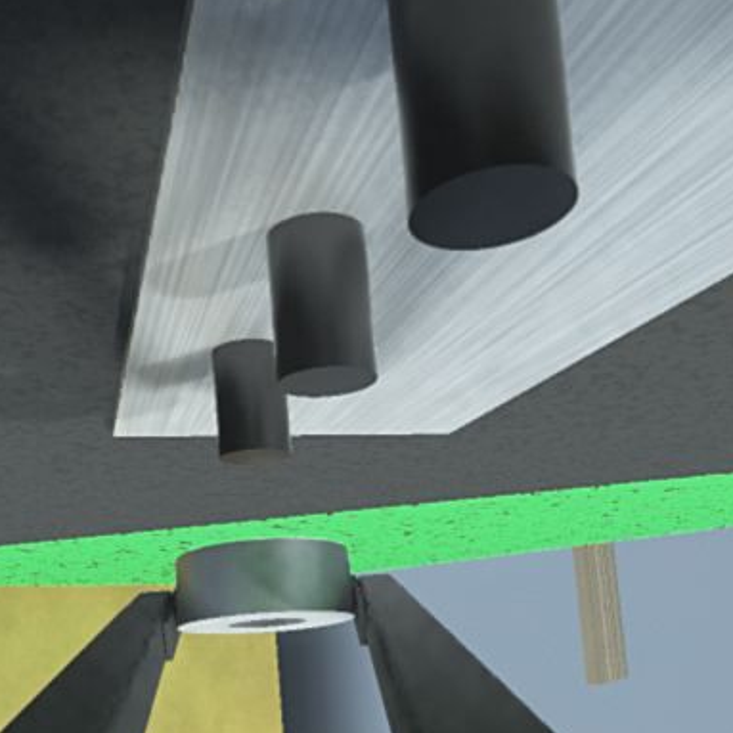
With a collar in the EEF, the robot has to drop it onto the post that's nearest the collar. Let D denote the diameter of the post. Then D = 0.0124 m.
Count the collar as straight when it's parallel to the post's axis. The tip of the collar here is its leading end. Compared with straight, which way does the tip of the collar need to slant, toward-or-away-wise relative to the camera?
Toward the camera
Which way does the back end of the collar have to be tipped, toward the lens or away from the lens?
Away from the lens
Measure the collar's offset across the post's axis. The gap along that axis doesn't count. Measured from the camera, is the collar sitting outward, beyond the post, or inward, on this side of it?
Outward
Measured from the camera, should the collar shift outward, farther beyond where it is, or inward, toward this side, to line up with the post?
Inward
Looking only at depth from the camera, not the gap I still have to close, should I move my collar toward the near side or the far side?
Toward the near side.
